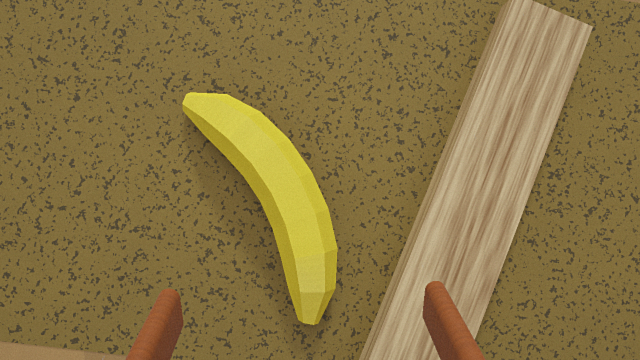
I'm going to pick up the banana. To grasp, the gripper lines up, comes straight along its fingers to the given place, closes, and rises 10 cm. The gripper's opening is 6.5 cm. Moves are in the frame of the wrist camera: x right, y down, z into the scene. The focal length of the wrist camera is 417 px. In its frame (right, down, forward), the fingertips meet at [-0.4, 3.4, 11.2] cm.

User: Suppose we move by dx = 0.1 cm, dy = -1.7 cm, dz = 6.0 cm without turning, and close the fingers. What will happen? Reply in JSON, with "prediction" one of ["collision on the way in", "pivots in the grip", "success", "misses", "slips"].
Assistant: {"prediction": "slips"}

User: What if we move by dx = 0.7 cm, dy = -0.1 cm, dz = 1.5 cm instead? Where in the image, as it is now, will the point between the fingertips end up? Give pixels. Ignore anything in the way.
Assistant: [329, 288]

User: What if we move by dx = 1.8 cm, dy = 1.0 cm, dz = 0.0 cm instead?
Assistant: [369, 340]

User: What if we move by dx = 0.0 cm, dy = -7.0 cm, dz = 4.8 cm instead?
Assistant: [308, 86]

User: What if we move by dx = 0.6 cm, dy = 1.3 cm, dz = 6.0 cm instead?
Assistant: [323, 292]
